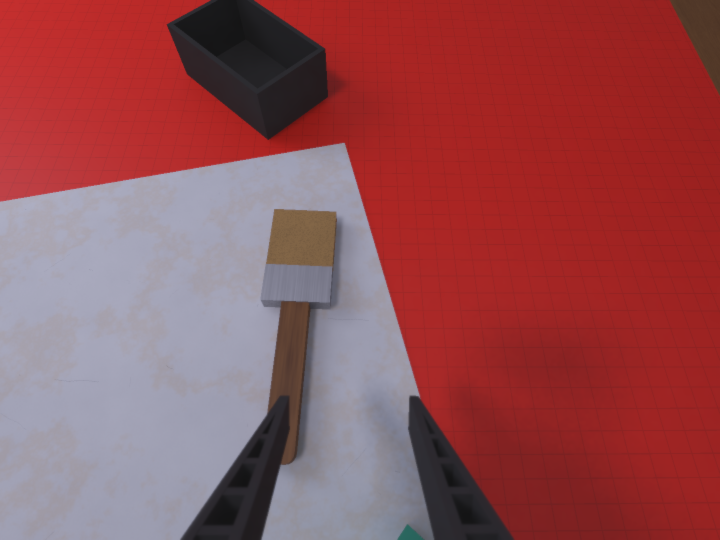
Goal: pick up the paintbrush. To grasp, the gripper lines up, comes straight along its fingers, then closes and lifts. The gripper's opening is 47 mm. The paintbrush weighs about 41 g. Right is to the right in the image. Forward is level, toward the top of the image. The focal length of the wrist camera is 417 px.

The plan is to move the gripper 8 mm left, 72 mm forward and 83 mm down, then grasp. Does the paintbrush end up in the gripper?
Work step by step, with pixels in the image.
Open fingertips: (301, 311) and (374, 312)
Their height above the table: 10 mm
Way in: a finger hits the paintbrush at (300, 325).
Answer: No

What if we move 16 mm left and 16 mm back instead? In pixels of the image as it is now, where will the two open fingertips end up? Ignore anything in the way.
(243, 456) and (368, 456)

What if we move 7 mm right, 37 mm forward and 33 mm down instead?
(318, 342) and (411, 343)

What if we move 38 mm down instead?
(299, 422) and (398, 422)

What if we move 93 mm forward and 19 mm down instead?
(306, 233) and (395, 234)
